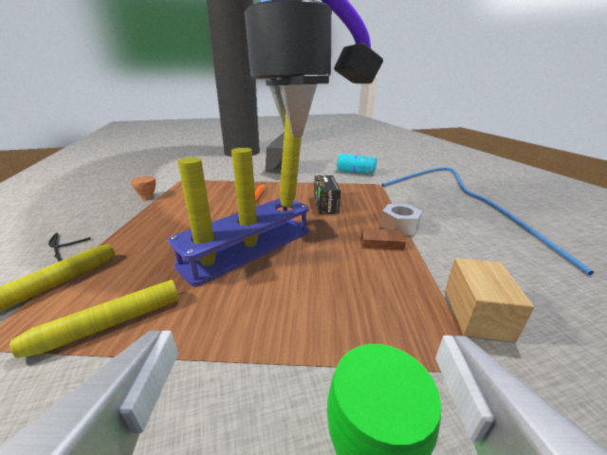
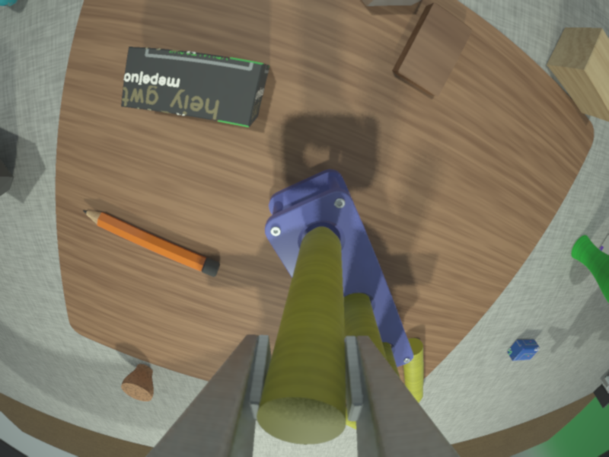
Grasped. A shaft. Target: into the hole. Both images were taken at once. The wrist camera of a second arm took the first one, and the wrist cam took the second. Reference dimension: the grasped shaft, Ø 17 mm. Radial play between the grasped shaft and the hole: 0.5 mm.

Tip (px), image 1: (286, 205)
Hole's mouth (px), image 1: (284, 206)
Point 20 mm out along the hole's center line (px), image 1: (284, 188)
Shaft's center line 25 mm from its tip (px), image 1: (288, 181)
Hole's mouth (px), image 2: (321, 241)
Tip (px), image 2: (321, 238)
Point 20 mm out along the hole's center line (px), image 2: (325, 267)
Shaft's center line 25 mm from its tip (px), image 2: (319, 263)
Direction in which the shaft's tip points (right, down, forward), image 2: [0.09, -0.34, 0.93]
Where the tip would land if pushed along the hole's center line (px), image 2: (321, 237)
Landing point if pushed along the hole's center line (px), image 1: (286, 206)

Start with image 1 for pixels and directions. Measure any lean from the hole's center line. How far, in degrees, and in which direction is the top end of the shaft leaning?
6° to the right

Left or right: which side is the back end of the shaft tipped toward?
Right

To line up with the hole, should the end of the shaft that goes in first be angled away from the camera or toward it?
away

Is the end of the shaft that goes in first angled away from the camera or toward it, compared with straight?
toward

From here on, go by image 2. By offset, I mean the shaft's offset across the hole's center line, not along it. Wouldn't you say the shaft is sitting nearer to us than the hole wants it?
Yes

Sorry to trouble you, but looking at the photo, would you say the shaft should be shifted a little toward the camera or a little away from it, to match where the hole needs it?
away
